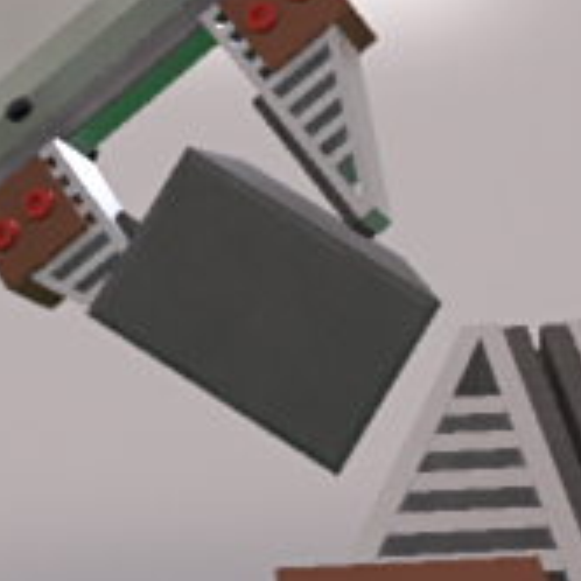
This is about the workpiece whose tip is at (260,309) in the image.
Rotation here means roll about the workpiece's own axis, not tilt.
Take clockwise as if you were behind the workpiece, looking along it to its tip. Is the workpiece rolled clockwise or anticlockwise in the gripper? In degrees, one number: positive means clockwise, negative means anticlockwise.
19

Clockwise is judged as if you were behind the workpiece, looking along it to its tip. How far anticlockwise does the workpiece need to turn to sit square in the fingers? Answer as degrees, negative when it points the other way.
19

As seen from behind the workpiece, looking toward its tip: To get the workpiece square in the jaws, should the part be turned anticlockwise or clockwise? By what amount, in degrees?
19° anticlockwise

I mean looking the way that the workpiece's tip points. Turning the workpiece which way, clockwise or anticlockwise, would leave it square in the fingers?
anticlockwise
